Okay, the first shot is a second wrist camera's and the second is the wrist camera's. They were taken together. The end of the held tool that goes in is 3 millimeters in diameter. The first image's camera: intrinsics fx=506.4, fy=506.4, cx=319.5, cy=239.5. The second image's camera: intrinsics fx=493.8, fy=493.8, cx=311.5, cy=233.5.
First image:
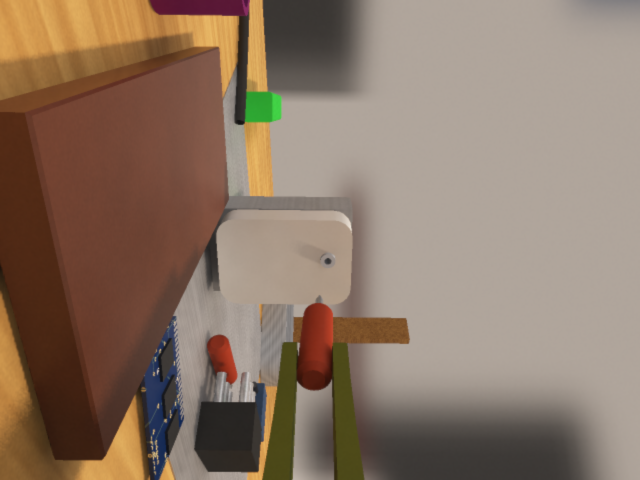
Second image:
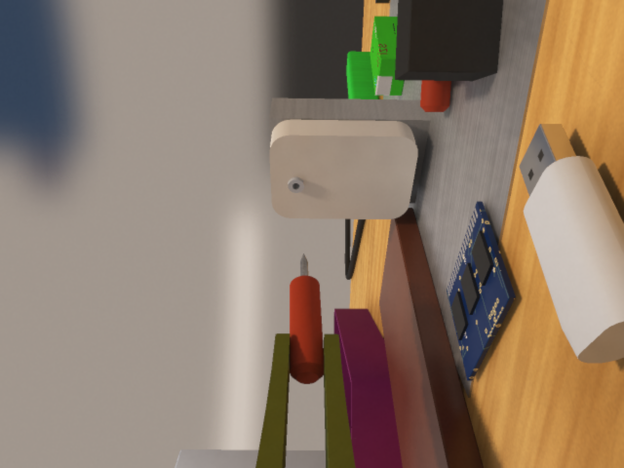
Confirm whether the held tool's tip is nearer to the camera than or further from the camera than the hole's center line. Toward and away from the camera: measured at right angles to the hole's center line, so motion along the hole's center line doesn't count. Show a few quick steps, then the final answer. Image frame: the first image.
The first image: tip at [319, 295], hole at [327, 261]
The second image: tip at [303, 254], hole at [296, 186]
Let g be the gap along the axis, d the offset away from the first image's camera, and s the offset to the right in the first image
s ≈ -3.8 mm
In the first image it looks 13.0 mm out along the axis: 0.42 g + 0.91 d + 0.02 s = 13.0
In the second image it looks 25.5 mm out along the axis: 0.57 g - 0.82 d + 0.07 s = 25.5
Solving: g = 39.6 mm, d = -3.9 mm
So: Nearer

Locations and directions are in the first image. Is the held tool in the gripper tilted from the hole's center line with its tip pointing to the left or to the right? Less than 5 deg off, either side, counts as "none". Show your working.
Tip at [319, 295]
50 mm back along its center line: [314, 372]
If it were straight, that would be at [320, 376]
The difference has a component of 5.8 px to the left
At about 3.37 px/mm, that's 5.8 / 3.37 = 1.7 mm
Its tail end leans asin(1.7 / 50) = 2° that way, so its tip points to the right
So: none

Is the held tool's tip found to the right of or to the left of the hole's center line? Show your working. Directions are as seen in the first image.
Tip at [319, 295], hole at [327, 261]
Gap along the axis ≈ 39.4 mm
Pushed straight in, it lands at [319, 253]
Its miss has a component of 8.2 px to the left
Scale that way ≈ 2.17 px/mm
Offset = 8.2 / 2.17 = 3.8 mm
So: Left
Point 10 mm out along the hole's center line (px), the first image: [328, 270]
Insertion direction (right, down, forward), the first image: [0.00, -0.38, 0.92]
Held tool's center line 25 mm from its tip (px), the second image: [305, 304]
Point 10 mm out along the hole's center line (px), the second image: [295, 200]
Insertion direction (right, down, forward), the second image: [0.00, -0.65, 0.76]
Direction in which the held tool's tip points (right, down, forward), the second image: [-0.03, -0.67, 0.74]
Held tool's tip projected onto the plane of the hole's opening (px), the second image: [305, 193]

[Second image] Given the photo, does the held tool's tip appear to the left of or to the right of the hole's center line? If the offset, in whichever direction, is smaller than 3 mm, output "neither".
Right
